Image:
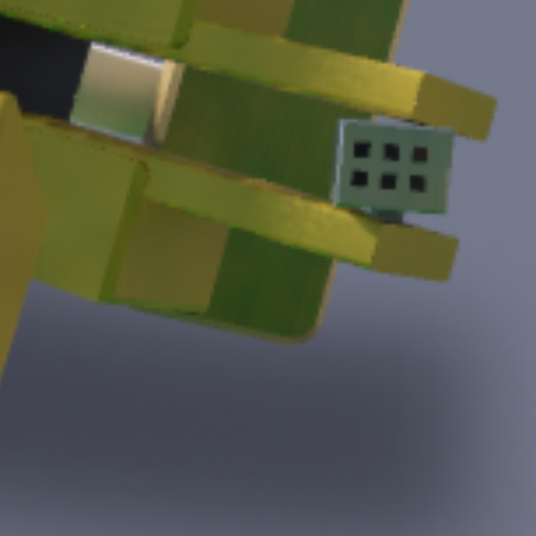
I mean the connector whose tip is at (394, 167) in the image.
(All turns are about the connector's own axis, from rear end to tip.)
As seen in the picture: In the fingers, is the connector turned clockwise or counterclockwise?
Counterclockwise
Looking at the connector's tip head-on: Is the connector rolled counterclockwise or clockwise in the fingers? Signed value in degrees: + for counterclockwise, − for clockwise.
10.3
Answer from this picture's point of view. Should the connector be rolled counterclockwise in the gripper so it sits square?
No
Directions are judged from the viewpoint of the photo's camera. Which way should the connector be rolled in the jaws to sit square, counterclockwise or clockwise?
Clockwise
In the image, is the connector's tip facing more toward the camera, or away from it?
Toward
